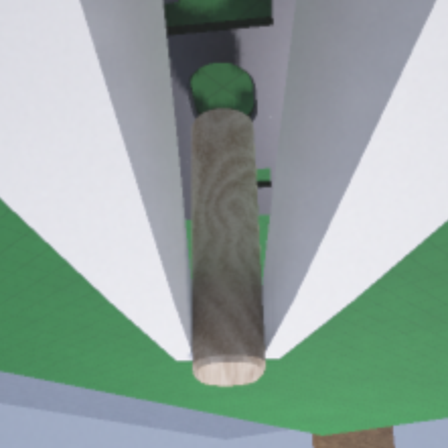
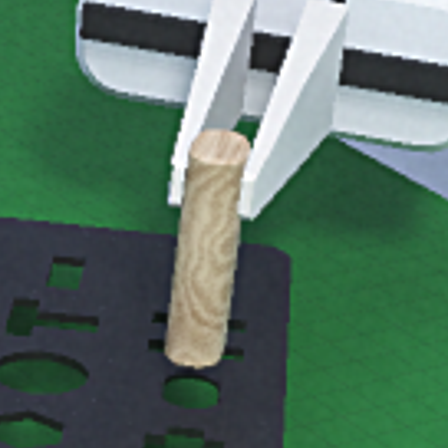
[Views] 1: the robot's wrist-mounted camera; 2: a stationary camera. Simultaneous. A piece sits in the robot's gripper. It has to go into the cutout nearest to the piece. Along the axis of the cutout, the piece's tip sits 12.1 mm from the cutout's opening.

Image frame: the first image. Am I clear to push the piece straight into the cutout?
No. Roll the piece 7° anticlockwise, as seen from its rear end. Then push it straight in.
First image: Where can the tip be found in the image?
(222,136)
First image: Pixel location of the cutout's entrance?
(223,100)
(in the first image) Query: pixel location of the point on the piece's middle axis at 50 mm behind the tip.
(227,312)
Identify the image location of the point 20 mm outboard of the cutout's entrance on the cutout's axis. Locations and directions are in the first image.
(222,161)
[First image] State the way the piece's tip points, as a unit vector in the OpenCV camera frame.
[-0.03, -0.94, 0.34]
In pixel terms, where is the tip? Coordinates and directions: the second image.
(194,351)
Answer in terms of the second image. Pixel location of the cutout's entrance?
(191,388)
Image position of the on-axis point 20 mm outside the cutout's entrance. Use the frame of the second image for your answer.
(197,326)
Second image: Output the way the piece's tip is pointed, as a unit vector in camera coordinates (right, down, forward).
[-0.13, 0.84, 0.53]
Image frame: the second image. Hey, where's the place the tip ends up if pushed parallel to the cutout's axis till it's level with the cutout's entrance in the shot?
(190,388)
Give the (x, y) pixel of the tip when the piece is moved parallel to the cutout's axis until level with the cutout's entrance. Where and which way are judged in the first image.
(222,100)
